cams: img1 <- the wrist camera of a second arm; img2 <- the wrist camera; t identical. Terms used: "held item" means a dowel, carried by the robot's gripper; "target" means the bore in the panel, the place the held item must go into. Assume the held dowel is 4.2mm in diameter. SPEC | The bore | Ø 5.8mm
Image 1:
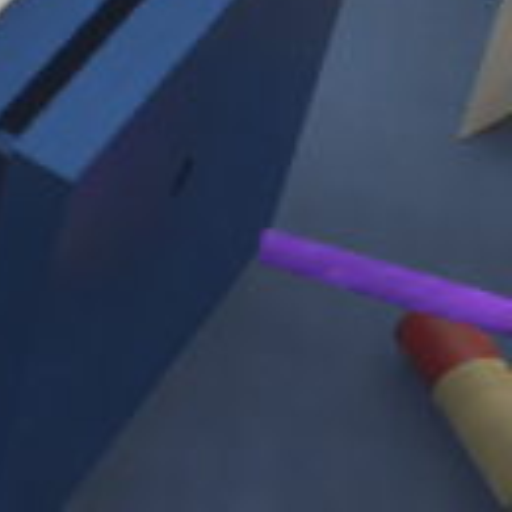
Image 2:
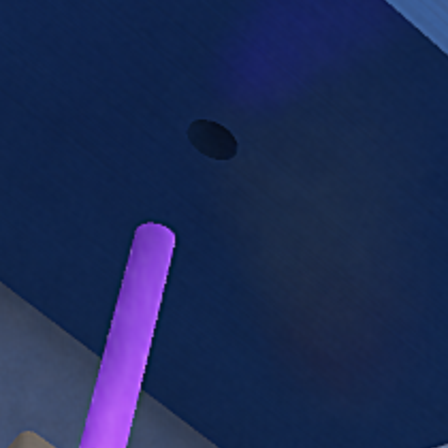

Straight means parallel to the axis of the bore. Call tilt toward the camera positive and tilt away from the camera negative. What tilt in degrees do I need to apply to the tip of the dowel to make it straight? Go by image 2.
+5°
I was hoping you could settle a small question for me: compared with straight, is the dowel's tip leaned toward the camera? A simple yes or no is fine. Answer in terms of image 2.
No
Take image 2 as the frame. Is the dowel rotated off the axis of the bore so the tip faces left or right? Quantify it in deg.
13 degrees left
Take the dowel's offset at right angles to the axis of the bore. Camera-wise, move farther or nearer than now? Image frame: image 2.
Nearer
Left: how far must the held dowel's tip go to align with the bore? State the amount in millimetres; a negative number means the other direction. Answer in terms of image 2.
-0.1
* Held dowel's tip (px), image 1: (262, 246)
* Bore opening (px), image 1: (181, 178)
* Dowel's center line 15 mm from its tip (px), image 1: (396, 285)
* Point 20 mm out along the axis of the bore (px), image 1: (343, 266)
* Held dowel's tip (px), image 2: (155, 236)
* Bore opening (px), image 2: (212, 140)
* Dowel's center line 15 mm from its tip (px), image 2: (125, 355)
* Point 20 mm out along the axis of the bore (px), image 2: (130, 282)
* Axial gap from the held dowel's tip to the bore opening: 10.7 mm
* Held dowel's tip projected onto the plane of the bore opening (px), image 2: (197, 164)
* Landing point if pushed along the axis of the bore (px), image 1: (178, 200)
